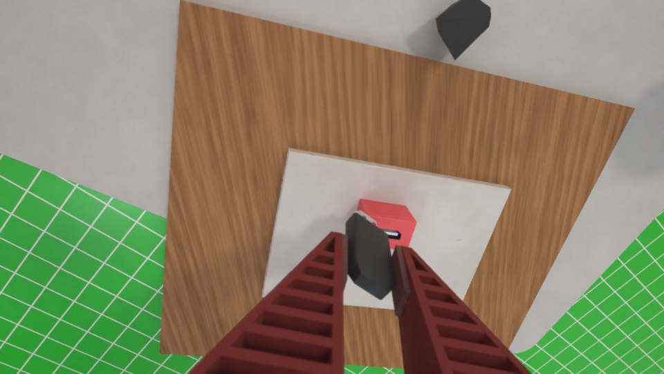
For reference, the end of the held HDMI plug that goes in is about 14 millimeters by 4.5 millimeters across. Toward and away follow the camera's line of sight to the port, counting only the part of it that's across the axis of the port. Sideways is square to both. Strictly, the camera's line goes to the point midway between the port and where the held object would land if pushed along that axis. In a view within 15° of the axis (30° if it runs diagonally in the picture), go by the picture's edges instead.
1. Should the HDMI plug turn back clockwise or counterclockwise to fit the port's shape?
counterclockwise

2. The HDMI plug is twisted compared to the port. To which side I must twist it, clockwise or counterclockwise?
Counterclockwise

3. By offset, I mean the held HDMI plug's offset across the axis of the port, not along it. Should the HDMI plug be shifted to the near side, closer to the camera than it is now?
No

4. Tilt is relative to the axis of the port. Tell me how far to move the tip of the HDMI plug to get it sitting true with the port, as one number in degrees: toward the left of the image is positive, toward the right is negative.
9°

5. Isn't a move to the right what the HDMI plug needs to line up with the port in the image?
Yes

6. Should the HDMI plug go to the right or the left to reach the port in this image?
The right

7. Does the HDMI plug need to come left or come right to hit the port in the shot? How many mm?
Right, 6.8 mm
